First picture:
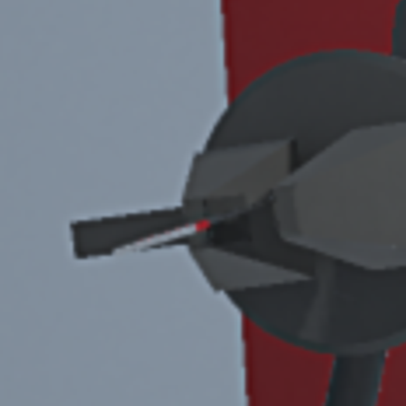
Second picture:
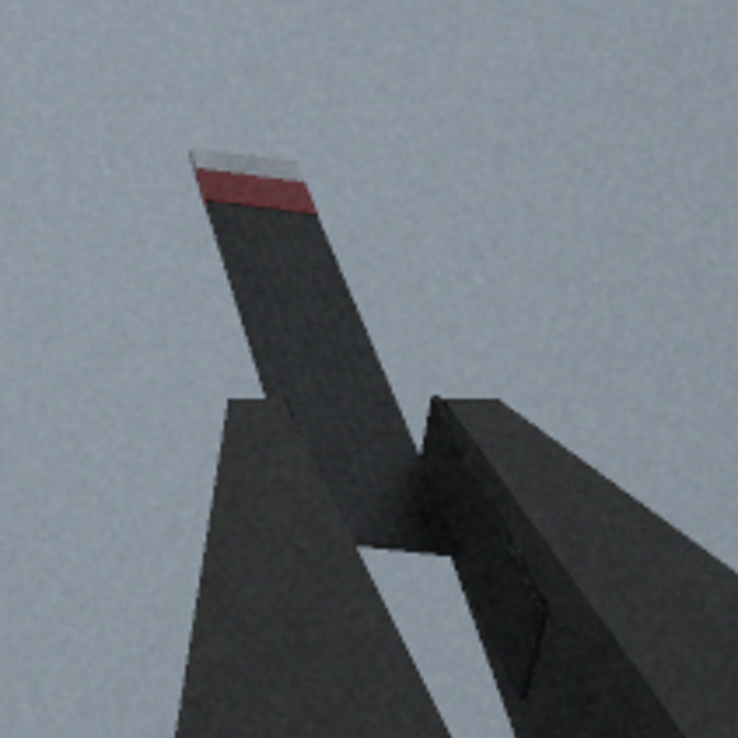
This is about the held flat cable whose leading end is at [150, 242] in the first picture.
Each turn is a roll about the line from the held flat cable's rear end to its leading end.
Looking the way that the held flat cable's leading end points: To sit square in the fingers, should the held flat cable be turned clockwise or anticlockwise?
anticlockwise
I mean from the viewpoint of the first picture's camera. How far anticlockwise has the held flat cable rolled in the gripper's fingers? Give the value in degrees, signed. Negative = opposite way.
9
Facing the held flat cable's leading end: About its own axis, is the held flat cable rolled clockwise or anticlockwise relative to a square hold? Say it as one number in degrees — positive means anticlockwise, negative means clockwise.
9
